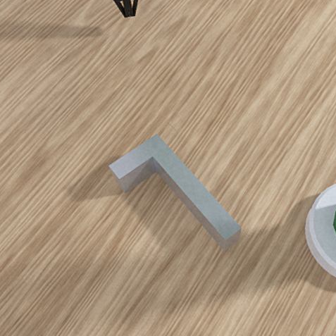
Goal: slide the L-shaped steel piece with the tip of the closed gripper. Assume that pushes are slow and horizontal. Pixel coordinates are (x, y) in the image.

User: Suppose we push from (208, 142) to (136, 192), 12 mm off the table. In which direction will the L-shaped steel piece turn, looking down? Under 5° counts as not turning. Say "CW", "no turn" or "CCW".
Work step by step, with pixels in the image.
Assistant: In the image, it goes mostly left.
The center of mass is at (176, 185).
The push's line passes above the center of mass.
Pushing left, above the center of mass, turns it counterclockwise.
Answer: CCW
